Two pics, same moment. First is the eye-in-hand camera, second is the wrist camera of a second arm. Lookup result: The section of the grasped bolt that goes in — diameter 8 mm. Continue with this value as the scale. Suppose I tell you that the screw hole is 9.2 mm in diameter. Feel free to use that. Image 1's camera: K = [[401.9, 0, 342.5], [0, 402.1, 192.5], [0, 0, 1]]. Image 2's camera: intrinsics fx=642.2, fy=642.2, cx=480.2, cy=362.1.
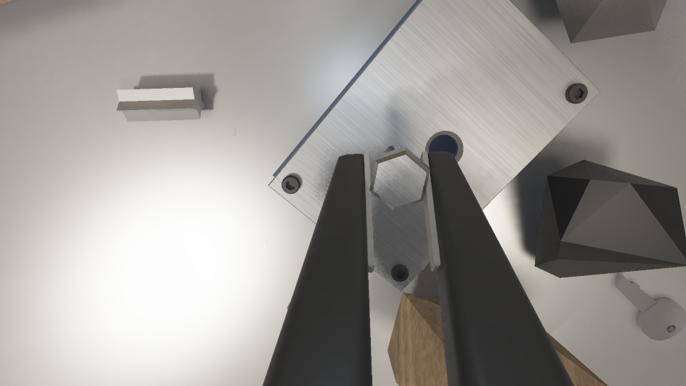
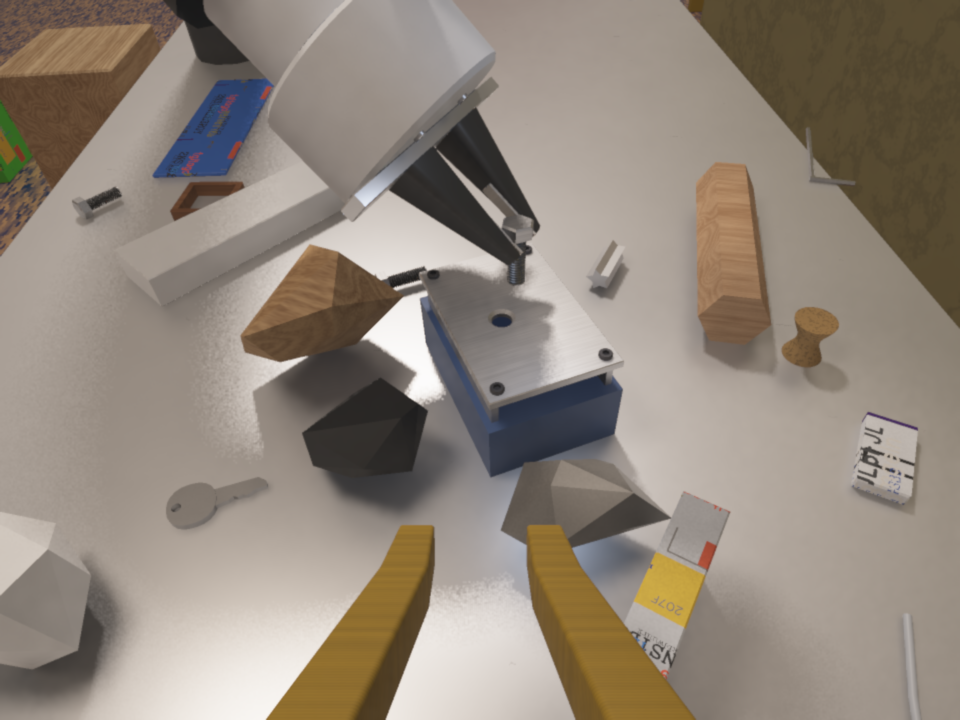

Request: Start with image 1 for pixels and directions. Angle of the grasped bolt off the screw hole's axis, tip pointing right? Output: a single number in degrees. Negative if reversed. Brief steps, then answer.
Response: Tip at (395, 157)
20 mm back along its center line: (398, 172)
If it were straight, that would be at (404, 171)
The difference has a component of 5.8 px left
At about 4.08 px/mm, that's 5.8 / 4.08 = 1.4 mm
Its tail end leans asin(1.4 / 20) = 4° that way, so its tip points right
=> 4
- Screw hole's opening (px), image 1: (444, 149)
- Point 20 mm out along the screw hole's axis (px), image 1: (460, 161)
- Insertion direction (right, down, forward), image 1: [0.02, -0.26, 0.97]
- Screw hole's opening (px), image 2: (501, 318)
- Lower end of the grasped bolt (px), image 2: (515, 281)
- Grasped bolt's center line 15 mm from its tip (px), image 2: (516, 251)
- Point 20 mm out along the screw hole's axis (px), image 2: (501, 281)
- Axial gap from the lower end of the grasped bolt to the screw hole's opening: 8.3 mm
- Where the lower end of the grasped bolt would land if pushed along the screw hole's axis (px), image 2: (515, 295)
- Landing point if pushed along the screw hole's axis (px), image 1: (392, 153)
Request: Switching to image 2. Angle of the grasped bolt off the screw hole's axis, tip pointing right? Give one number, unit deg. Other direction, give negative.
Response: -1
